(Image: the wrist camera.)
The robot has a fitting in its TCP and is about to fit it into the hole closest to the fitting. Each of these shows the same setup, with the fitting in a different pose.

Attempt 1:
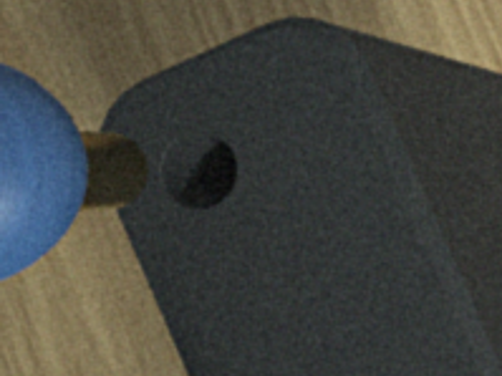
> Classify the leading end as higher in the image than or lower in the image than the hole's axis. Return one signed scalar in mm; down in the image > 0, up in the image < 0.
0.0

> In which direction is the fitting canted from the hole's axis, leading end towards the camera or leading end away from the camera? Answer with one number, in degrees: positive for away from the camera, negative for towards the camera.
0

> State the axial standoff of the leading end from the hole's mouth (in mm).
8.9 mm

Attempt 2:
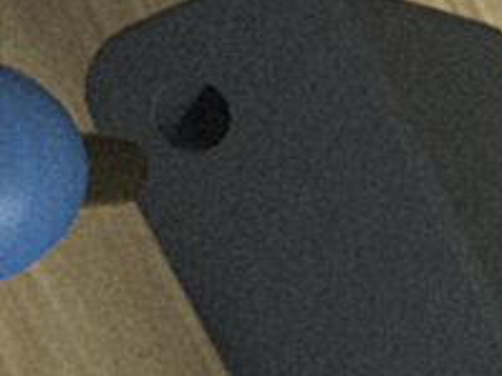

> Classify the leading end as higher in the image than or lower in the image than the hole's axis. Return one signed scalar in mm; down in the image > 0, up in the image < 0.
5.0

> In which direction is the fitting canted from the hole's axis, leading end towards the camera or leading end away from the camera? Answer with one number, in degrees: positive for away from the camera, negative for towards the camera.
-3

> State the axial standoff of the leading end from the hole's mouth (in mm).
12.0 mm

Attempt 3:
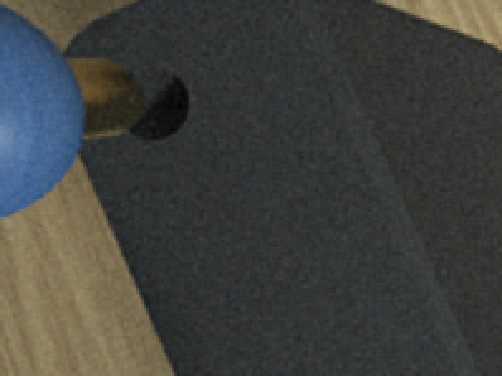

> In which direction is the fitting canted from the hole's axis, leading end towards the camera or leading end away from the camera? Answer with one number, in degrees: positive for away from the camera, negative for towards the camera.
1

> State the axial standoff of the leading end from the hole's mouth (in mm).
11.9 mm

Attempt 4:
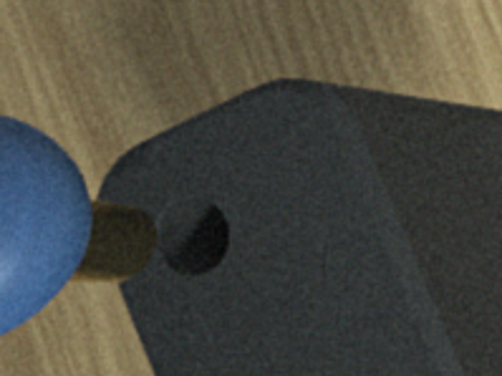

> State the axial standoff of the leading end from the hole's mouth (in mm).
8.3 mm

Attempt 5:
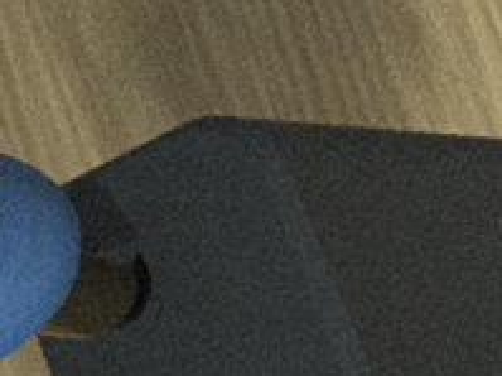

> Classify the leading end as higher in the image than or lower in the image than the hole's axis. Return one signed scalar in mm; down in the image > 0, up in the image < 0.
1.0

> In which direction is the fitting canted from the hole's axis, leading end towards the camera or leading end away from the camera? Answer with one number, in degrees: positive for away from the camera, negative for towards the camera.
7

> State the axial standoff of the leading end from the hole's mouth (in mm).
4.5 mm

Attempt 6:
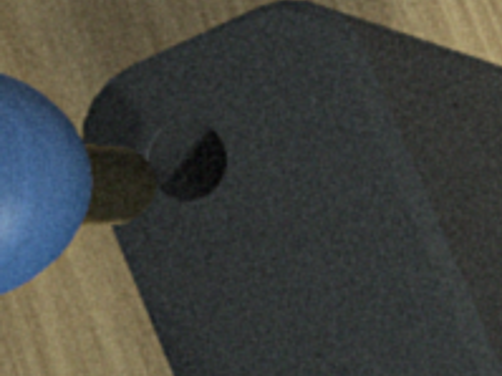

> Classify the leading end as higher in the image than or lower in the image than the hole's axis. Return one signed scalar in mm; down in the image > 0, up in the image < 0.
2.4

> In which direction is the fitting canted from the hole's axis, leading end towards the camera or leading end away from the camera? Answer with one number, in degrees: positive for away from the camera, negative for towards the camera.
-1

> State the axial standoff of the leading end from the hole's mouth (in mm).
5.4 mm

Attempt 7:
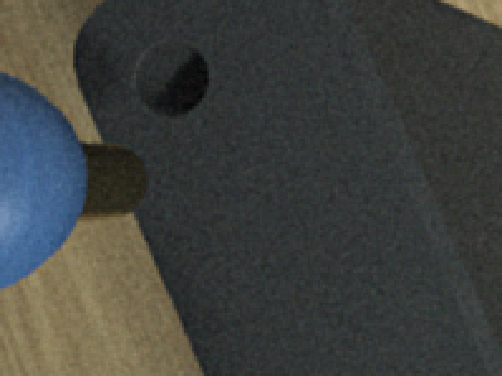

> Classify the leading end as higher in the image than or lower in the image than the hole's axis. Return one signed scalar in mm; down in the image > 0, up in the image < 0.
10.4

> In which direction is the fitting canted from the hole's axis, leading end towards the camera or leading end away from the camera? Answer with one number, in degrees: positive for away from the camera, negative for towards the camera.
0

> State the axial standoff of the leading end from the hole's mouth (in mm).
10.8 mm

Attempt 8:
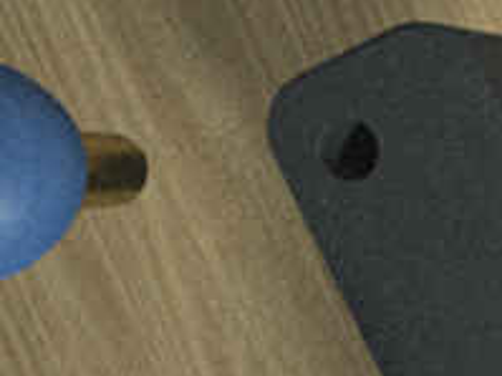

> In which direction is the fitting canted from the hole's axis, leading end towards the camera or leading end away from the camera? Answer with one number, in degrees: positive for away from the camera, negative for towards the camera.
4

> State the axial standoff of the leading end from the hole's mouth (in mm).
25.9 mm
